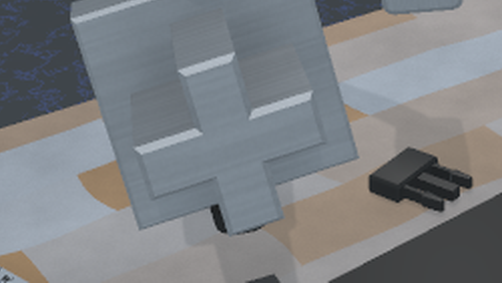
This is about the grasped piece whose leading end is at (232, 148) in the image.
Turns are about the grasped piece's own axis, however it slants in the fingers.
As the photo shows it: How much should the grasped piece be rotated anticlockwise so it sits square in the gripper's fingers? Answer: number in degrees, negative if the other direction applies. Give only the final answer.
-8

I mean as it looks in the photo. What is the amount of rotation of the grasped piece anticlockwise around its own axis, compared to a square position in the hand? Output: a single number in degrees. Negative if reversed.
8

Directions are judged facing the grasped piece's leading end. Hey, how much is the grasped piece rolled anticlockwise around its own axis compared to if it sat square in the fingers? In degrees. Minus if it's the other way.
8
